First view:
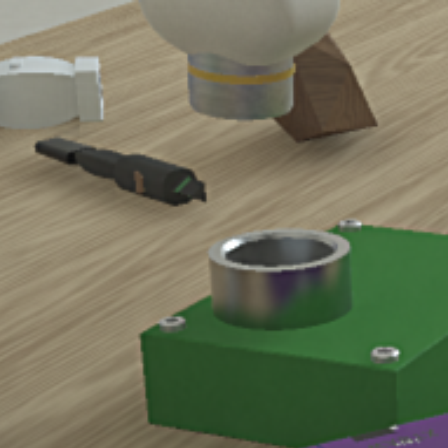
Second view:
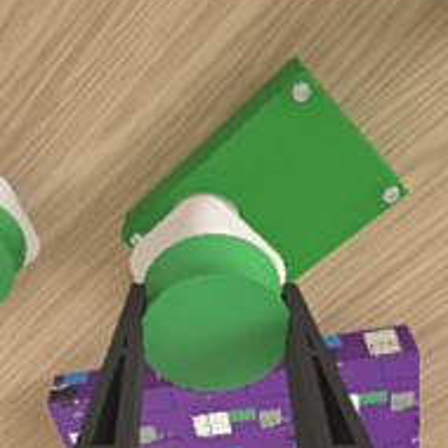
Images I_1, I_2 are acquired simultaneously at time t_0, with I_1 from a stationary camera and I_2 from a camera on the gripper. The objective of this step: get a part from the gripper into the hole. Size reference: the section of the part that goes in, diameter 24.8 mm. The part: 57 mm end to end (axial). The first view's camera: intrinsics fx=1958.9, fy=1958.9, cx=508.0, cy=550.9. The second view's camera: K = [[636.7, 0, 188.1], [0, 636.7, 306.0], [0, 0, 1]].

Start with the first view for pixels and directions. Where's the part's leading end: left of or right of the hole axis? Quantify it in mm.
Left, 7 mm
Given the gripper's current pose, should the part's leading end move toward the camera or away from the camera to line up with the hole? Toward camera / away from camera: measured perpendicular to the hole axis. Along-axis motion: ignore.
Toward
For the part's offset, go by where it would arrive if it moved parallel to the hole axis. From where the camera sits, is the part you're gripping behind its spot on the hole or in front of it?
Behind
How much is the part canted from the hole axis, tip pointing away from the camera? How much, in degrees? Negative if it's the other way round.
3
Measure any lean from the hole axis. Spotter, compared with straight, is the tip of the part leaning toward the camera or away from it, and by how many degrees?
Away from the camera, 3°
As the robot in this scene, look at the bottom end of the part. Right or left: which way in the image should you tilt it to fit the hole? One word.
right
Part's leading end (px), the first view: (240, 106)
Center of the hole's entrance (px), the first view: (279, 249)
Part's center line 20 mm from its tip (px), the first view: (240, 22)
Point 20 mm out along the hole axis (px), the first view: (273, 165)
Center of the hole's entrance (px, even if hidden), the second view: (205, 247)
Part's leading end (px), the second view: (203, 224)
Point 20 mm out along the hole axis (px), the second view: (205, 273)
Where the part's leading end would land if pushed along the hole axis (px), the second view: (203, 189)
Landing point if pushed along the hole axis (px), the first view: (249, 222)
